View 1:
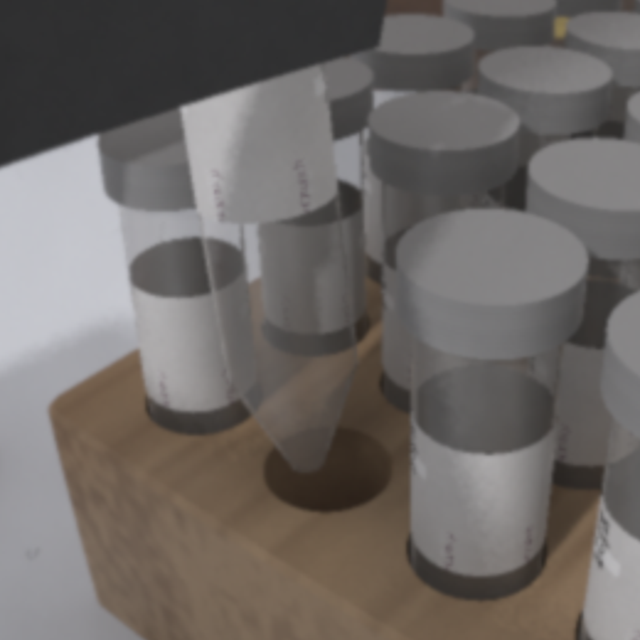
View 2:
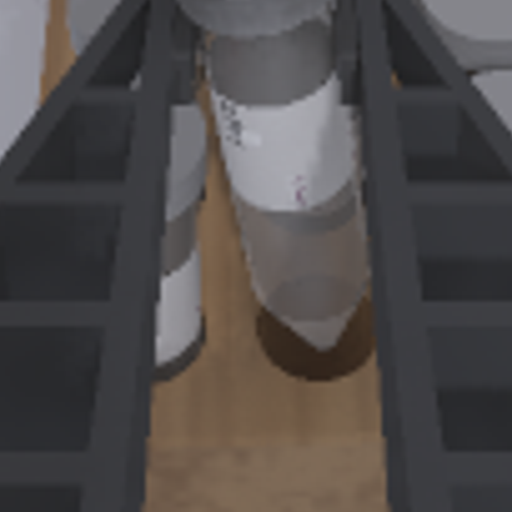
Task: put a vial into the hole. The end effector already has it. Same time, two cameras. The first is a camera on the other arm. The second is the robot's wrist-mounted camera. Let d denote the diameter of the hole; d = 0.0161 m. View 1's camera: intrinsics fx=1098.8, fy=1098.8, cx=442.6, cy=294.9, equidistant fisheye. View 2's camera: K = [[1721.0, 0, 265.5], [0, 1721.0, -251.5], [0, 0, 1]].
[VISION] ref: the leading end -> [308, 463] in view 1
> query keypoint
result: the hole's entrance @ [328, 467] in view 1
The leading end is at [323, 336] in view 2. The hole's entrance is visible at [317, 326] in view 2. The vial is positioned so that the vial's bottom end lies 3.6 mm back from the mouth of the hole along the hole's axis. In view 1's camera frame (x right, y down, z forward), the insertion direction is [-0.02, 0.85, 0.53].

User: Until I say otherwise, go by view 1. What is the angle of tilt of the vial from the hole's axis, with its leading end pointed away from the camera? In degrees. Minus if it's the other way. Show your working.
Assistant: If it were straight, the vial would be seen about 49° from end-on
It's seen about 56° from end-on
Its tail end leans 56 - 49 = 7° farther from the camera, so its leading end points closer to the camera
=> -7

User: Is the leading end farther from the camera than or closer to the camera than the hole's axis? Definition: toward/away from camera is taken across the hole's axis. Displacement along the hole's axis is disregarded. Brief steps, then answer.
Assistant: View 1: leading end at [308, 463], hole at [328, 467]
View 2: leading end at [323, 336], hole at [317, 326]
Let g be the gap along the axis, d the offset away from view 1's camera, and s the offset to the right in view 1
s ≈ -2.4 mm
In view 1 it looks 0.6 mm out along the axis: 0.75 g + 0.66 d + 0.01 s = 0.6
In view 2 it looks 0.8 mm across the axis (right is positive): -0.76 d + 0.66 s = 0.8
Solving: g = 3.6 mm, d = -3.1 mm
=> Closer

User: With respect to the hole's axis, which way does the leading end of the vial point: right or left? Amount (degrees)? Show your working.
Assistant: Leading end at [308, 463]
30 mm back along its center line: [272, 231]
If it were straight, that would be at [293, 243]
The difference has a component of 20.9 px left
At about 9.51 px/mm, that's 20.9 / 9.51 = 2.2 mm
Its tail end leans asin(2.2 / 30) = 4° that way, so its leading end points right
=> Right, 4 deg

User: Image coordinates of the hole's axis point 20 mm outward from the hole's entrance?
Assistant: [320, 333]

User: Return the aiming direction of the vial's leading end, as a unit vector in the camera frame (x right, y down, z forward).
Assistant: [0.07, 0.89, 0.45]

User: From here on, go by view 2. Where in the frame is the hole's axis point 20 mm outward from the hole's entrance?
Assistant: [320, 230]

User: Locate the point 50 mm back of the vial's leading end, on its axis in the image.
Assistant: [273, 64]

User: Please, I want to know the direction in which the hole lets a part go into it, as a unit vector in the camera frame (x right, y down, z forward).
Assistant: [0.00, 0.80, 0.61]

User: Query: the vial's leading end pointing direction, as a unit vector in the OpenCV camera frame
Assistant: [0.13, 0.80, 0.58]

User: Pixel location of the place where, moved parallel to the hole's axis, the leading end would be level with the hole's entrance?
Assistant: [322, 352]

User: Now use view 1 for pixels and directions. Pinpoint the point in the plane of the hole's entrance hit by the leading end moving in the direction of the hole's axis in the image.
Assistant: [309, 485]

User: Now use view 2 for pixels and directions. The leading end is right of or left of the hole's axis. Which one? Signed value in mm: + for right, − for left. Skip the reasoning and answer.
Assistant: 0.8
